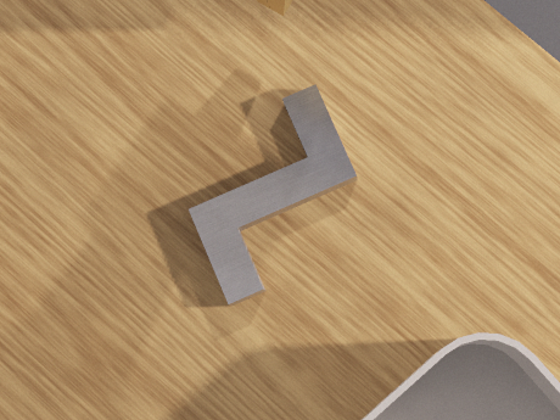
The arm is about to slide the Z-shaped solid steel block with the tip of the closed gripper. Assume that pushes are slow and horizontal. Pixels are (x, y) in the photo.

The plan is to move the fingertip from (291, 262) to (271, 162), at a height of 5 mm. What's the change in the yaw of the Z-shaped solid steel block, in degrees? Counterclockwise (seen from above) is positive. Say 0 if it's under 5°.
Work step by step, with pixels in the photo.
In the photo, it goes mostly up.
The center of mass is at (274, 194).
The push's line passes through the center of mass.
Pushing up, through the center of mass, slides it with almost no turn.
Answer: 0
